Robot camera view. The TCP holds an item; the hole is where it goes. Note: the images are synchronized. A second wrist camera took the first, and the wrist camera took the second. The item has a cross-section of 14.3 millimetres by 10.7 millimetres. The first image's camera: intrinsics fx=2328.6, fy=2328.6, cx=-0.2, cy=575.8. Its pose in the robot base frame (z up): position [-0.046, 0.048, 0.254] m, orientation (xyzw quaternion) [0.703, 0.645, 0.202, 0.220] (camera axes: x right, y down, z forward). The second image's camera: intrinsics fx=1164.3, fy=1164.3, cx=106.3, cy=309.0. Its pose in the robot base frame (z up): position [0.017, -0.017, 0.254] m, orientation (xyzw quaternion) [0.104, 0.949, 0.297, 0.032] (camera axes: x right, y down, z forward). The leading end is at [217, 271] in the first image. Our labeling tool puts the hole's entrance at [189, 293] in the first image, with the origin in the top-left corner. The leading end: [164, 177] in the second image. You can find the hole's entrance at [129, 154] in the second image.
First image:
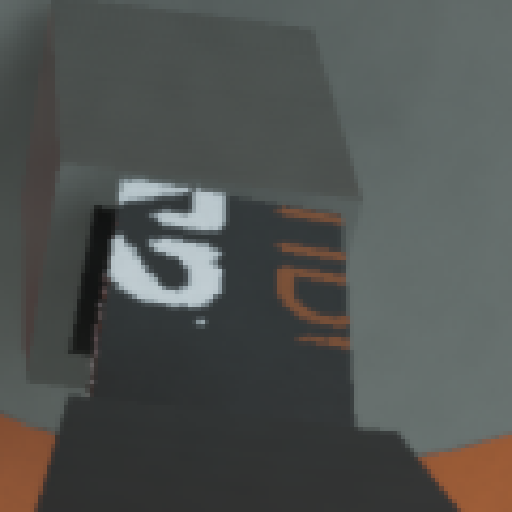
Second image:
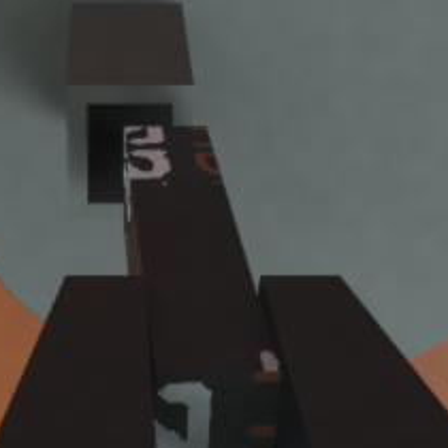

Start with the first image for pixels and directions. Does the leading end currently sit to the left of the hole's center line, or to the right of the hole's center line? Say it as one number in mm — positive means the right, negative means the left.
2.0

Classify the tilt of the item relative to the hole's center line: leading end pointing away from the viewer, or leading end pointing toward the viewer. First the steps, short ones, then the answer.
If it were straight, the item would be seen about 28° from end-on
It's seen about 25° from end-on
Its rear end leans 28 - 25 = 3° toward the viewer, so its leading end points away from the viewer
So: away

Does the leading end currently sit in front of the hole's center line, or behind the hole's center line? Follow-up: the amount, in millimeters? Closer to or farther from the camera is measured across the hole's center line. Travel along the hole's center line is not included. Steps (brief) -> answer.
The first image: leading end at [217, 271], hole at [189, 293]
The second image: leading end at [164, 177], hole at [129, 154]
Let g be the gap along the axis, d the offset away from the first image's camera, and s the offset to the right in the first image
s ≈ 2.0 mm
In the first image it looks -1.2 mm out along the axis: 0.47 g + 0.88 d - 0.01 s = -1.2
In the second image it looks 4.5 mm across the axis (right is positive): -0.96 d + 0.27 s = 4.5
Solving: g = 5.2 mm, d = -4.1 mm
So: in front, 4.1 mm

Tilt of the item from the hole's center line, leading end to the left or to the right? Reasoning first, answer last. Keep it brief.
Leading end at [217, 271]
10 mm back along its center line: [214, 339]
If it were straight, that would be at [229, 345]
The difference has a component of 14.2 px to the left
At about 16.24 px/mm, that's 14.2 / 16.24 = 0.9 mm
Its rear end leans asin(0.9 / 10) = 5° that way, so its leading end points to the right
So: right
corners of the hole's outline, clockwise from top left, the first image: [93, 204], [315, 231], [281, 378], [68, 353]
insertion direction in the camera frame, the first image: [0.00, -0.57, 0.82]
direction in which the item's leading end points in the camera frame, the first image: [0.10, -0.53, 0.84]
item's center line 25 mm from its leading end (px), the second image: [180, 262]
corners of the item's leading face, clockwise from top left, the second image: [124, 126], [206, 125], [202, 226], [123, 227]
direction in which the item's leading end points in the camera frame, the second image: [-0.03, -0.48, 0.88]
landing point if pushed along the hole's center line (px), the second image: [162, 159]
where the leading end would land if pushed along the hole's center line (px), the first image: [211, 234]
